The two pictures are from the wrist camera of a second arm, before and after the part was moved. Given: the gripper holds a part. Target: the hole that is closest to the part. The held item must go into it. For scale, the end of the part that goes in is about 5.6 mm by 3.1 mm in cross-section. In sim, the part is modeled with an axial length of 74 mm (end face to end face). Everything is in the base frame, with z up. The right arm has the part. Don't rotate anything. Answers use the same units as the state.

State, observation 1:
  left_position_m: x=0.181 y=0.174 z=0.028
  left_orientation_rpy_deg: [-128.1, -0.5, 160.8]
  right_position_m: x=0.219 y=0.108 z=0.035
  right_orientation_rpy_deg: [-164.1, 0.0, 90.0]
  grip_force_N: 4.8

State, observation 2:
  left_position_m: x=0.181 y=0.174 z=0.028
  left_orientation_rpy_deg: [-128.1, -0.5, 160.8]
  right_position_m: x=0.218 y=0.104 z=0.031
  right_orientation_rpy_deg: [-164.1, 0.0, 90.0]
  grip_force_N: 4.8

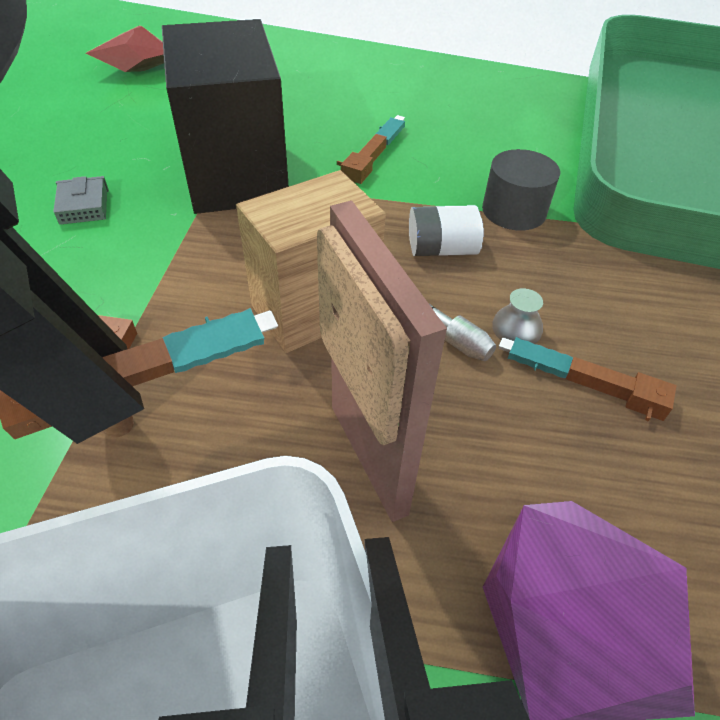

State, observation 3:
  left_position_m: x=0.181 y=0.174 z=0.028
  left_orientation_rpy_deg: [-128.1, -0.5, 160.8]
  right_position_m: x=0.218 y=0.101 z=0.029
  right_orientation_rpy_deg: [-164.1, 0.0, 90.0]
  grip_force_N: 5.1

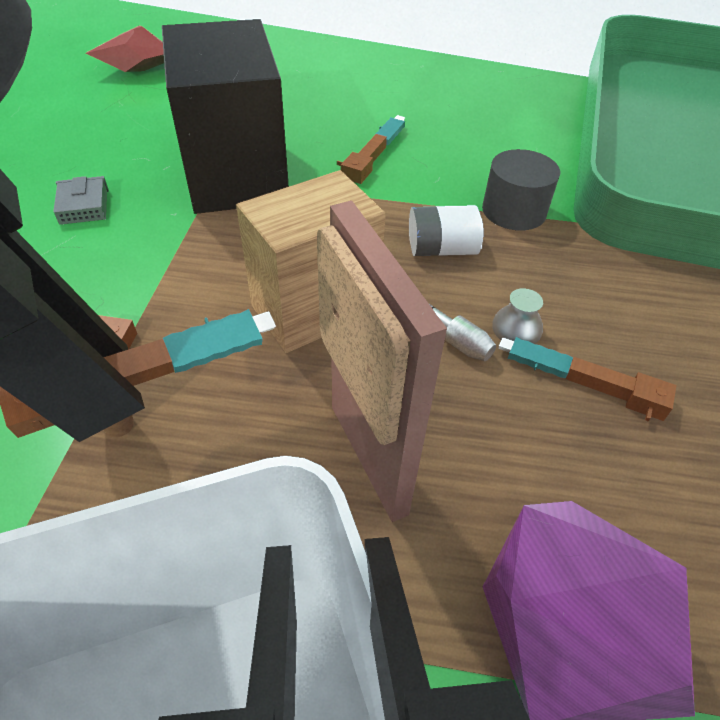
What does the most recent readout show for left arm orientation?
[-128.1, -0.5, 160.8]
